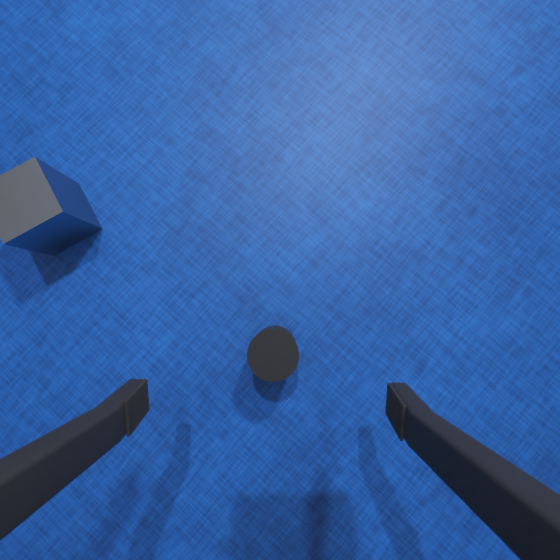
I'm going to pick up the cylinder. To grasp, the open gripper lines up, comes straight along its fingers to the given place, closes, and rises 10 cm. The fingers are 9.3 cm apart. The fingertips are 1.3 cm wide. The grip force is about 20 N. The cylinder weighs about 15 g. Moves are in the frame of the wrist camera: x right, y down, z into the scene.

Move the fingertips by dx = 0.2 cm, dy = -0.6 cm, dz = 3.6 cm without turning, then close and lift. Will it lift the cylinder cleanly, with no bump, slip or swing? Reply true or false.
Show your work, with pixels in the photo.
Open fingertips: (183, 355) and (365, 357)
Their height above the table: 2.7 cm
Way in: clear.
The fingers overlap it by 0.5 cm from their tips.
Width at the pads: 2.5 cm
Once gripped, the pads press on it head-on.
Weight: about 15 g
Center of mass: (274, 350)
The pads can hold that.
Answer: true

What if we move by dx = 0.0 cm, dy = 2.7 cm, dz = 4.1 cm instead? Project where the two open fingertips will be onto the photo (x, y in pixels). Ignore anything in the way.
(182, 416) and (358, 419)

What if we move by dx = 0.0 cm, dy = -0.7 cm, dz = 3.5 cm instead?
(178, 354) and (361, 357)
